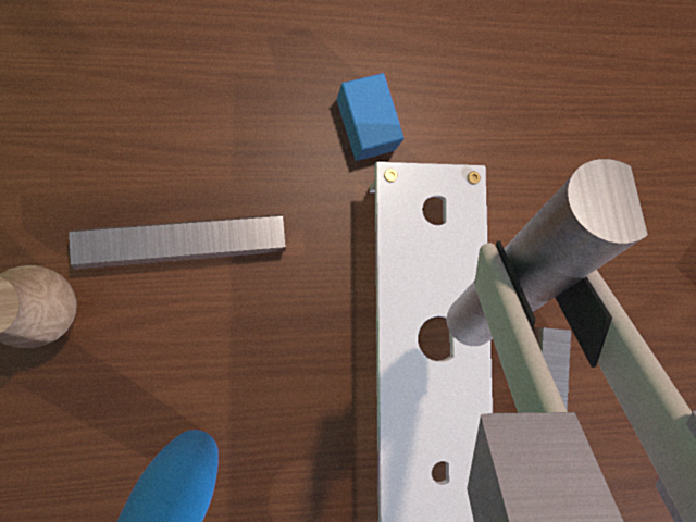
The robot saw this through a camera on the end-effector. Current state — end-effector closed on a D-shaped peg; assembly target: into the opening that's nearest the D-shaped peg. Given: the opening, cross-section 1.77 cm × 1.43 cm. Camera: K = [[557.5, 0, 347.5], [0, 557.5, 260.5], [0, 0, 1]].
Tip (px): (471, 321)
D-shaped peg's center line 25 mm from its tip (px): (498, 298)
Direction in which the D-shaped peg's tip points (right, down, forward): [-0.08, 0.35, 0.94]
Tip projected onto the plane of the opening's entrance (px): (429, 319)

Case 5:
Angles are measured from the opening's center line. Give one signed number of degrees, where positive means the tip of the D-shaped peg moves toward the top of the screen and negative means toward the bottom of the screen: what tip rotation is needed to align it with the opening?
15

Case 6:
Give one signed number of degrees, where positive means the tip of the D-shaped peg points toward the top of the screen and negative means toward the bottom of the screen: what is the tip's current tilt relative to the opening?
-15

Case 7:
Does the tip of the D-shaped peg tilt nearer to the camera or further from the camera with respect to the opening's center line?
Further

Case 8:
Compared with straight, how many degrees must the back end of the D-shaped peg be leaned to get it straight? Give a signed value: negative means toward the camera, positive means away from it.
+5°

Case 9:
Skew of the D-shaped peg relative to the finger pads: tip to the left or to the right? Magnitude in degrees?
Left, 4 degrees

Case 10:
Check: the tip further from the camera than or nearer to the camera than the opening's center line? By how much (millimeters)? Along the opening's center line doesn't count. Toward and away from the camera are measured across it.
Nearer, 4.6 mm

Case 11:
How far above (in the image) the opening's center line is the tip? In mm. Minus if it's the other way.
+7.1

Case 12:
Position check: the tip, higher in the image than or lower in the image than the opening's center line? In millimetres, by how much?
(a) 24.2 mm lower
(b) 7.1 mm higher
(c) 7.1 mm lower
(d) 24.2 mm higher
b
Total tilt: 15 degrees
